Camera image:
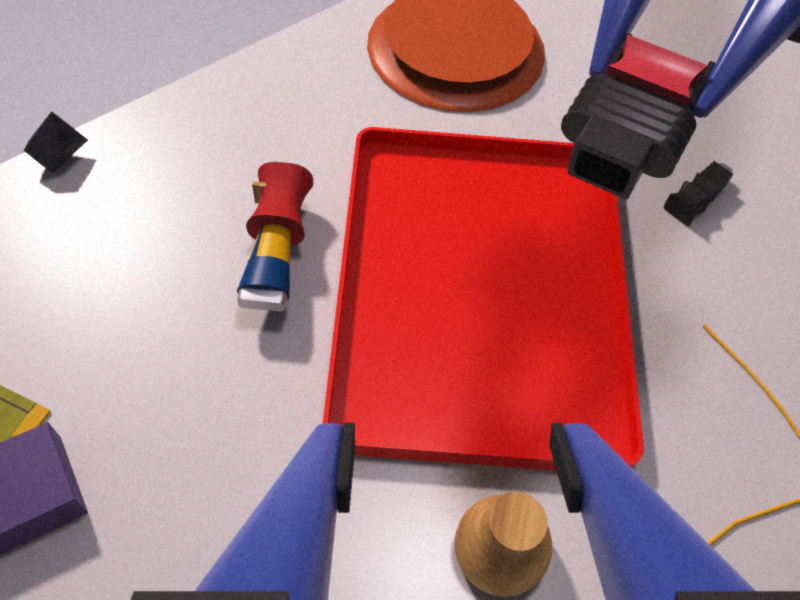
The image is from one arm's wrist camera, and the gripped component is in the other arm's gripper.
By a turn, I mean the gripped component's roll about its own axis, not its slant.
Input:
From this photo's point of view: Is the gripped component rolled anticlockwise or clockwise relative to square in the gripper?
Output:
clockwise
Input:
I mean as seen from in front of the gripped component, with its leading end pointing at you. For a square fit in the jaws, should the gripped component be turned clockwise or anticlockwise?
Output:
anticlockwise
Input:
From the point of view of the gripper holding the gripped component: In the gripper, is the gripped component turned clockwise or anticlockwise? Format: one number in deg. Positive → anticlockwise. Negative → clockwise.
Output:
3
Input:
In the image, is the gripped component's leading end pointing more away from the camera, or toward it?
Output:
toward
